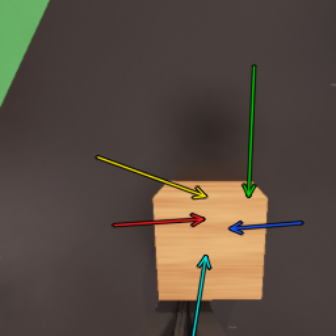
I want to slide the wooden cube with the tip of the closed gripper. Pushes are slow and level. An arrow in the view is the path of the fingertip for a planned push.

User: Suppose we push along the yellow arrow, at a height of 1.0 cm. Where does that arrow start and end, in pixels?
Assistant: From [97, 157] to [205, 196]

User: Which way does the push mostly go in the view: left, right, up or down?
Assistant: right

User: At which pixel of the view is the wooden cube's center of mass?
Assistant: [210, 235]

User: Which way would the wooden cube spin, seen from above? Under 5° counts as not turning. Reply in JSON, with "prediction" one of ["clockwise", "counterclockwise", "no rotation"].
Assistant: {"prediction": "clockwise"}
